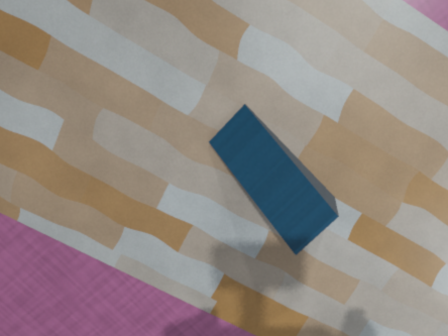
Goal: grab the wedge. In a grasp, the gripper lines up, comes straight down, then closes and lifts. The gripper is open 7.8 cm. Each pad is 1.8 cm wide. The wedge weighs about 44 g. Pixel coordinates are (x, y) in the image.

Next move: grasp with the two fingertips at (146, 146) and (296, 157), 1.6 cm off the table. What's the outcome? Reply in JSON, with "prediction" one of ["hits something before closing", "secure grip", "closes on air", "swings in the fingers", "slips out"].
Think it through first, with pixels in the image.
Way in: a finger hits the wedge at (309, 182).
Answer: {"prediction": "hits something before closing"}
